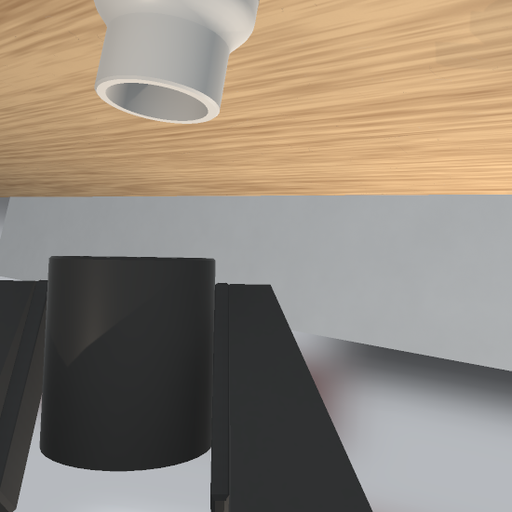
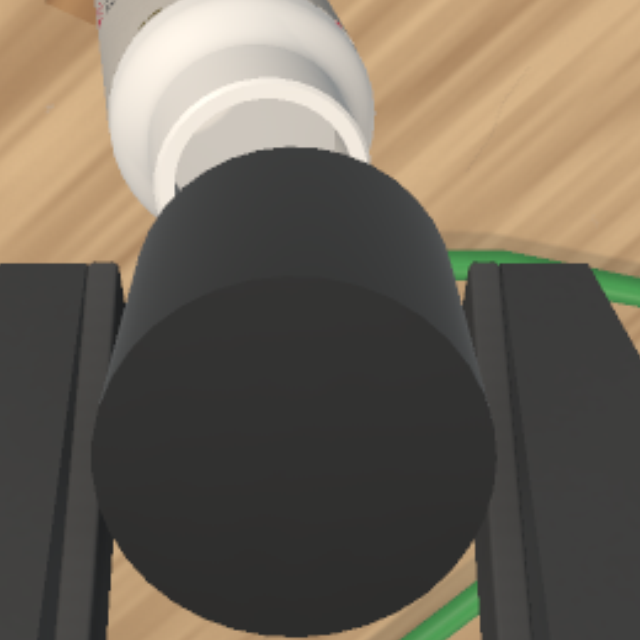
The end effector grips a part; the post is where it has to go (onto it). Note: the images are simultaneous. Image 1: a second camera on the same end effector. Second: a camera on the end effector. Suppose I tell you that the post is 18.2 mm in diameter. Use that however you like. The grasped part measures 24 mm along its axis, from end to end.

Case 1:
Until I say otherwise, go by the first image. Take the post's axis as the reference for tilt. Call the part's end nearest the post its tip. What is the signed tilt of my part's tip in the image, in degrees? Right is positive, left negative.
-9°

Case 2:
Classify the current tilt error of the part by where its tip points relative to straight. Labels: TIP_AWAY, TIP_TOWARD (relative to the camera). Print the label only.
TIP_TOWARD

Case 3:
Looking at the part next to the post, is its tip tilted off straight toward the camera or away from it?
Its tip is tilted off toward the camera.

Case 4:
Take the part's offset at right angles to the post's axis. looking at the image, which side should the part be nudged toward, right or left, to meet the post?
left

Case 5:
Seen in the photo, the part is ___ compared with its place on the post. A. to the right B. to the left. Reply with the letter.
A

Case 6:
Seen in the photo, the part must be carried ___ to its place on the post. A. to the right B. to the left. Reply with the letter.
B
